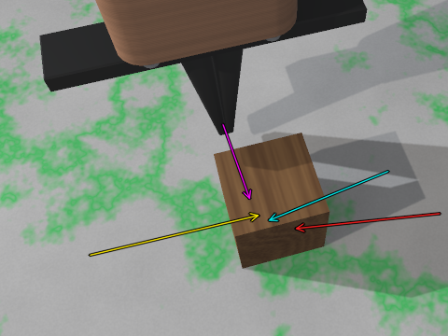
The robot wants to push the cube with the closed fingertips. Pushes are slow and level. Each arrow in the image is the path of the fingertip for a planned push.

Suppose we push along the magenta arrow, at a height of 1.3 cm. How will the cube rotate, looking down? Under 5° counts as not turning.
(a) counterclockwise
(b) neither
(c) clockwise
a
